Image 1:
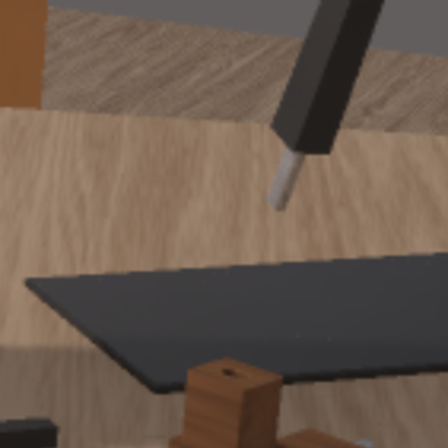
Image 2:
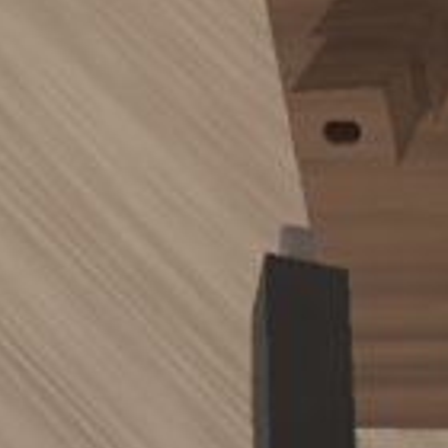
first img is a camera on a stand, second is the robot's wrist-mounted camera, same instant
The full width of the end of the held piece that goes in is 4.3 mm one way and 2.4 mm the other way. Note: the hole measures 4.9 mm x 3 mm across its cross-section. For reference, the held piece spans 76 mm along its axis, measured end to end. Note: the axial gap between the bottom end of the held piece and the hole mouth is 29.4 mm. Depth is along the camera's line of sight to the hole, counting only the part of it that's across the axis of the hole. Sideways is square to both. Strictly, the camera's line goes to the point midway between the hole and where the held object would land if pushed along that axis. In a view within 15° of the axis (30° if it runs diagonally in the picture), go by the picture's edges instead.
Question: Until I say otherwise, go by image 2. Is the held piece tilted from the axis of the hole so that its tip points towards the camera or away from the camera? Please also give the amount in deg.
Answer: Away, 10°
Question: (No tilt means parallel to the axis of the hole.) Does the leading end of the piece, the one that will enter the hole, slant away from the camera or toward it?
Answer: away
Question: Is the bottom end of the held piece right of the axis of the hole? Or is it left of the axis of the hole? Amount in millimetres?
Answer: Right, 1 mm
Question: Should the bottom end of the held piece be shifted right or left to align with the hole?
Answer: Left
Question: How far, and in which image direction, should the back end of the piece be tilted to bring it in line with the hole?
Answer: 13° to the left
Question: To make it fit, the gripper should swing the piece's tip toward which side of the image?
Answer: Right
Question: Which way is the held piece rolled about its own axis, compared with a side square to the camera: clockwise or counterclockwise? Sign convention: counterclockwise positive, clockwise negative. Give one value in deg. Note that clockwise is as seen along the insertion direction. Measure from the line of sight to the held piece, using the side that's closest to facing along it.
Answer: -13
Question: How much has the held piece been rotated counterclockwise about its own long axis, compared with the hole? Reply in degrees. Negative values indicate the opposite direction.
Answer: -23
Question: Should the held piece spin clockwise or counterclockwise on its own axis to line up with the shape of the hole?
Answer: Counterclockwise
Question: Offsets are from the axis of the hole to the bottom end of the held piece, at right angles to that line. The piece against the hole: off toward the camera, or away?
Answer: toward the camera
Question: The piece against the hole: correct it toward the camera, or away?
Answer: away
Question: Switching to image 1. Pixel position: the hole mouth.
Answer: (235, 373)
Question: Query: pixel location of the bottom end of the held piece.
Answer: (275, 204)
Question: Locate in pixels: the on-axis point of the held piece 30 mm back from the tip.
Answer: (338, 37)
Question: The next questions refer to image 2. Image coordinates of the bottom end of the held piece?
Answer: (297, 236)
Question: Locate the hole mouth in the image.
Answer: (342, 132)
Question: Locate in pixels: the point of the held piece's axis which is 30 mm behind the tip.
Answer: (302, 405)
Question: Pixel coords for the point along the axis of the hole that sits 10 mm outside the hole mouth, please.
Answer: (321, 170)
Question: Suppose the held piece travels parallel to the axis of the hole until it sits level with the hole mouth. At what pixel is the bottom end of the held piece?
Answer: (362, 114)
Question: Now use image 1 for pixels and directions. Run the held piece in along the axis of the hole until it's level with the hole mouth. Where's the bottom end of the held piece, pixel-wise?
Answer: (257, 375)
